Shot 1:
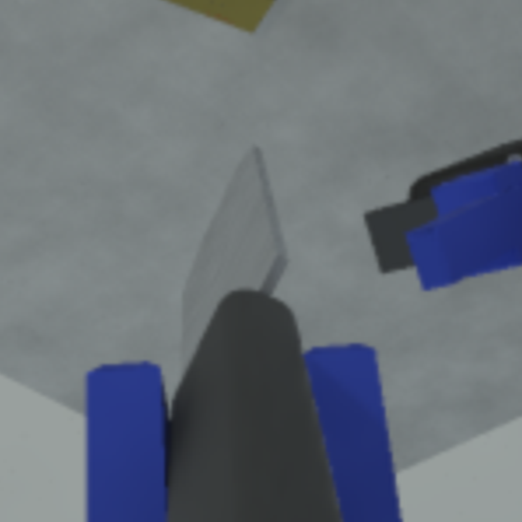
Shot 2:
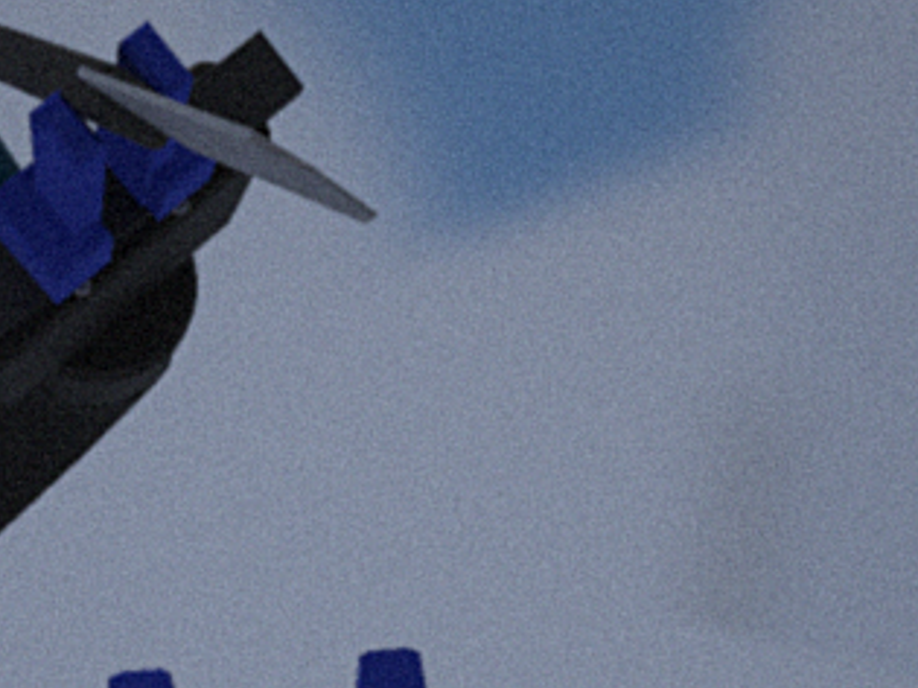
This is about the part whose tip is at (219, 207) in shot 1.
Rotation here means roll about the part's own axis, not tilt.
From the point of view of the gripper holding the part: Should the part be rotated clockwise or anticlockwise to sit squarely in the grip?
Anticlockwise
